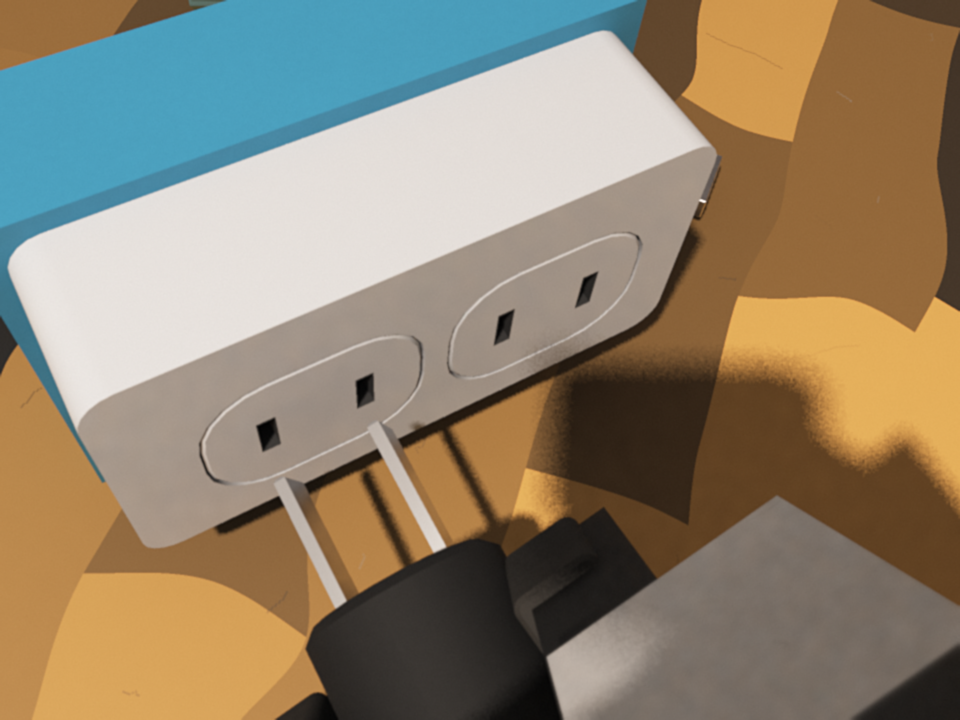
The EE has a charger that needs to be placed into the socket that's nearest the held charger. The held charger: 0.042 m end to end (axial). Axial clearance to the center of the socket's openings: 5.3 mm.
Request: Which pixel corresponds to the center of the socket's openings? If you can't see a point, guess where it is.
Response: (317, 412)
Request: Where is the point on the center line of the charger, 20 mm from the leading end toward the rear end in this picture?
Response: (411, 604)
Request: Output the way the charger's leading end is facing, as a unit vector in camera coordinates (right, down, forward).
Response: [-0.48, -0.83, 0.28]
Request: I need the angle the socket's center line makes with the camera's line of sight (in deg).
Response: 64 deg
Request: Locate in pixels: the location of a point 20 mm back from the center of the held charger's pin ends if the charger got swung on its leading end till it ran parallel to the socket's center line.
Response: (412, 598)
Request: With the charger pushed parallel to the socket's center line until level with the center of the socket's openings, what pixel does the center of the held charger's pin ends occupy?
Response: (313, 417)
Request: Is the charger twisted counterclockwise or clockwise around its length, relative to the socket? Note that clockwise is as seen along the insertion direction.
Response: Counterclockwise
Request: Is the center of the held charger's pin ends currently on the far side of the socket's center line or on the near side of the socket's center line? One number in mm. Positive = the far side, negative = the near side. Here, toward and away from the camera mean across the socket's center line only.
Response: 0.7
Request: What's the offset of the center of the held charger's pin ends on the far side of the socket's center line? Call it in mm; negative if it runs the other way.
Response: 0.7
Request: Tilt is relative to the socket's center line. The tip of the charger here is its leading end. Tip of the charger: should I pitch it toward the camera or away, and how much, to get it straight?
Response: Away, 8°
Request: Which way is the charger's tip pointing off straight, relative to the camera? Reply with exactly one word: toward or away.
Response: toward
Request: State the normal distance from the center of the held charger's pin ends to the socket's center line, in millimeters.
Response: 1.0 mm
